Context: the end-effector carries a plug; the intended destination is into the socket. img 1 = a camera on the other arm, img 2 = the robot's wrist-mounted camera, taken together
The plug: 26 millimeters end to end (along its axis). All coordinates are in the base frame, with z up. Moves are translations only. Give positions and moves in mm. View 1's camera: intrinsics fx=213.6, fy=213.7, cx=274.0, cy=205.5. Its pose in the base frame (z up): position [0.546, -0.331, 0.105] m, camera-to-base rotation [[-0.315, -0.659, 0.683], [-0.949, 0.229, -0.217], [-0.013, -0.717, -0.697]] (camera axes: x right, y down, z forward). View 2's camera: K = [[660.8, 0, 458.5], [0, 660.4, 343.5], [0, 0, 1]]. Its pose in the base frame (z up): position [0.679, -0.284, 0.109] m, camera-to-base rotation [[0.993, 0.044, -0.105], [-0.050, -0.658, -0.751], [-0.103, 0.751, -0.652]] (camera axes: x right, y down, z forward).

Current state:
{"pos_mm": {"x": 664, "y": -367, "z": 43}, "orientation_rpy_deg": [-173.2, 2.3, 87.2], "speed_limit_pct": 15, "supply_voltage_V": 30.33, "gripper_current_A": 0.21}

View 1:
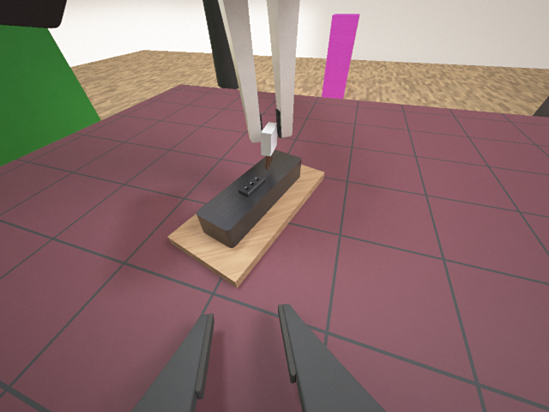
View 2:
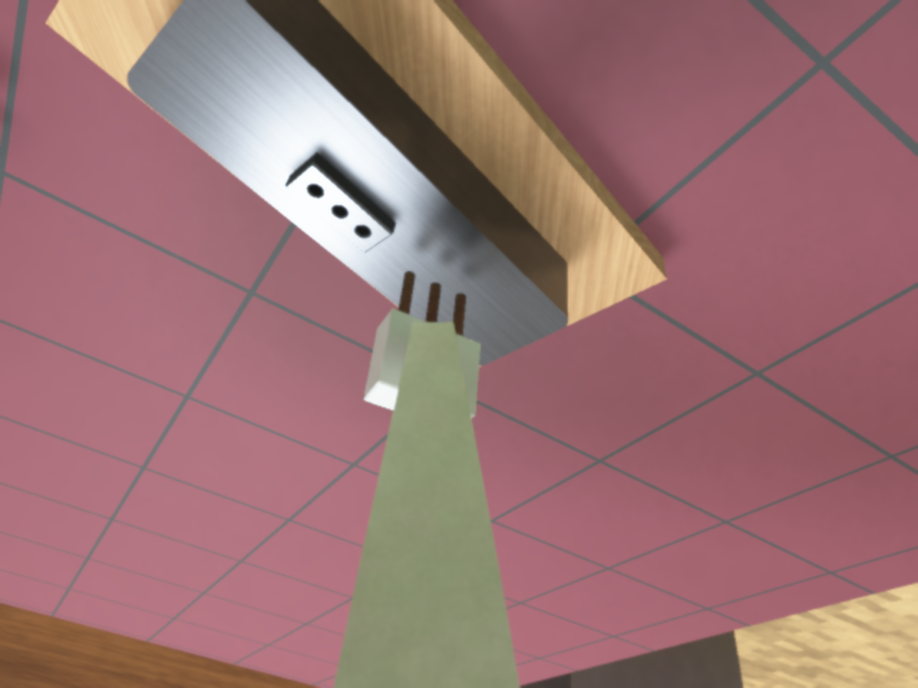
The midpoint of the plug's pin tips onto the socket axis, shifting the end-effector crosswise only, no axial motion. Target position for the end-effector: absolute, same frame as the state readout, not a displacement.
{"x": 649, "y": -352, "z": 43}
